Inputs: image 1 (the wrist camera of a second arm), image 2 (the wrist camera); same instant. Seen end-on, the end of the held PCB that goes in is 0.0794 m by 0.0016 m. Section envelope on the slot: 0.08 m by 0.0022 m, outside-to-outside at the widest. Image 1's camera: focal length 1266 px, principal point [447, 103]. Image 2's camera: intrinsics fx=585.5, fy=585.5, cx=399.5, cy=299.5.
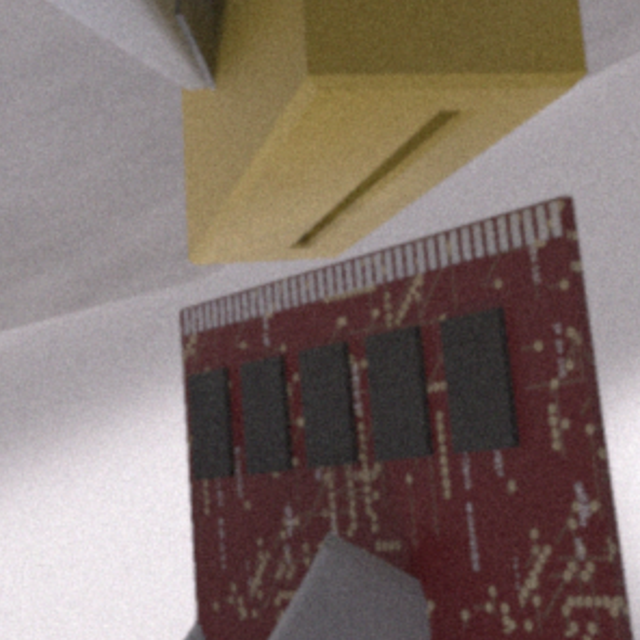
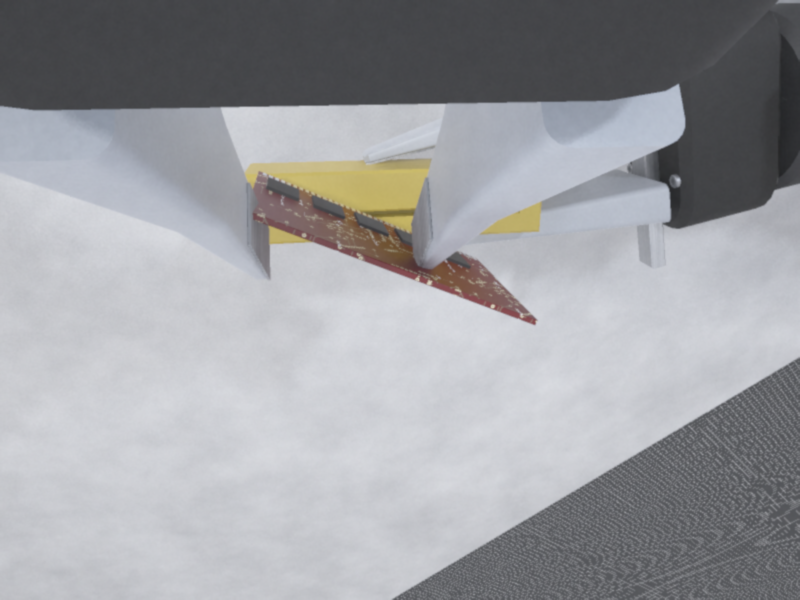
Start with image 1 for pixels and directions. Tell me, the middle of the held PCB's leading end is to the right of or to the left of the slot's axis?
Left

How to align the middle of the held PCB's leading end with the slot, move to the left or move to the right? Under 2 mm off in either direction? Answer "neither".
Right

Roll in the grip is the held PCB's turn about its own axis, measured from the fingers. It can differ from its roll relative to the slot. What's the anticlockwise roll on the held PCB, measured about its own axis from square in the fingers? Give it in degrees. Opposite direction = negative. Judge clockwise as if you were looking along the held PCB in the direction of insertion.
-25

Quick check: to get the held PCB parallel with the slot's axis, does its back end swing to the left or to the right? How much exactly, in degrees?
Left, 1 deg

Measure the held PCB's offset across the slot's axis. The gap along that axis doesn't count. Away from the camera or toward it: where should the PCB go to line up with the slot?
Toward it

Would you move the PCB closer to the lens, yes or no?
Yes

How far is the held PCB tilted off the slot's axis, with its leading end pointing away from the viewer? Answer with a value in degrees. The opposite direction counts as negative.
1

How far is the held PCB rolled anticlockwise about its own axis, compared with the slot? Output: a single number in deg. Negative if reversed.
-25

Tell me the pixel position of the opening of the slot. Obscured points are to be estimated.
[359, 196]

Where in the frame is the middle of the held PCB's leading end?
[341, 262]

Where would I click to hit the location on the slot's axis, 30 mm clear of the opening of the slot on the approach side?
[378, 460]

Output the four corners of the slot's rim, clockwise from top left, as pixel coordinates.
[294, 246], [441, 116], [465, 115], [309, 246]

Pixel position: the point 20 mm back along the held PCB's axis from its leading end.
[356, 424]

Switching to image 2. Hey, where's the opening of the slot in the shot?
[407, 213]

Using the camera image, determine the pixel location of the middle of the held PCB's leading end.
[373, 219]

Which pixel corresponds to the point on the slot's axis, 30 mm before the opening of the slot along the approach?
[423, 234]

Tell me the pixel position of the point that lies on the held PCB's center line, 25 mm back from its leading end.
[383, 238]

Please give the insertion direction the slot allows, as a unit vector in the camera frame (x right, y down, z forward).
[-0.15, -0.35, 0.93]

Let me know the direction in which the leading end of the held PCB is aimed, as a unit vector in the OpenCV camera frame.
[-0.17, -0.36, 0.92]

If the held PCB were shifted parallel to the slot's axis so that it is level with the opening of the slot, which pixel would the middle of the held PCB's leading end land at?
[371, 215]

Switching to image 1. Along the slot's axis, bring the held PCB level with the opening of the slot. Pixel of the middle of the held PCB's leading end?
[338, 215]
